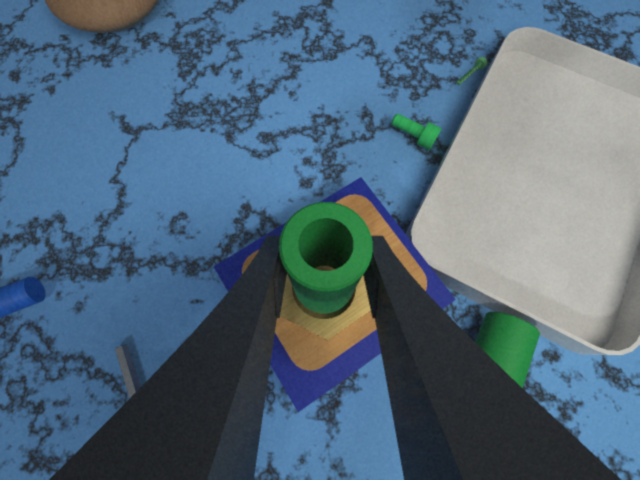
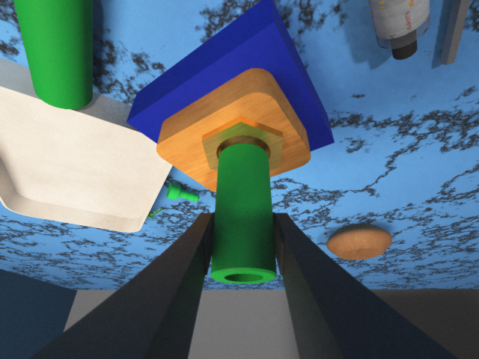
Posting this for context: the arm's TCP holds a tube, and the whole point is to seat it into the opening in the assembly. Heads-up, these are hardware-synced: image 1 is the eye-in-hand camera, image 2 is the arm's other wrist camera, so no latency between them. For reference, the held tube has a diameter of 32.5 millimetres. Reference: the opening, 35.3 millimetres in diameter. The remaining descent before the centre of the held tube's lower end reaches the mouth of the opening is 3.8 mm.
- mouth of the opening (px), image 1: (324, 286)
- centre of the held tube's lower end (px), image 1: (323, 283)
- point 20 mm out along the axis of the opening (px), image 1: (324, 279)
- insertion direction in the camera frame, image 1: [0.00, 0.30, 0.95]
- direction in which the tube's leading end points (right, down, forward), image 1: [0.00, 0.30, 0.95]
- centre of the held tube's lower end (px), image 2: (243, 160)
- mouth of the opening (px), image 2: (243, 154)
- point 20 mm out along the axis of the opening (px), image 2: (243, 180)
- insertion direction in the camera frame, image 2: [0.00, -0.84, 0.54]
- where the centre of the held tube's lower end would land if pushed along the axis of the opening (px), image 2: (243, 155)
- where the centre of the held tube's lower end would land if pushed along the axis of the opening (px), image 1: (323, 284)
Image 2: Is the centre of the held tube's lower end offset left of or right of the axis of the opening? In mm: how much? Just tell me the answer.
right, 0.1 mm
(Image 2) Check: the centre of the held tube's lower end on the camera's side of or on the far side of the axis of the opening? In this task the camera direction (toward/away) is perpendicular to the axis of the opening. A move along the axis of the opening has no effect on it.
far side
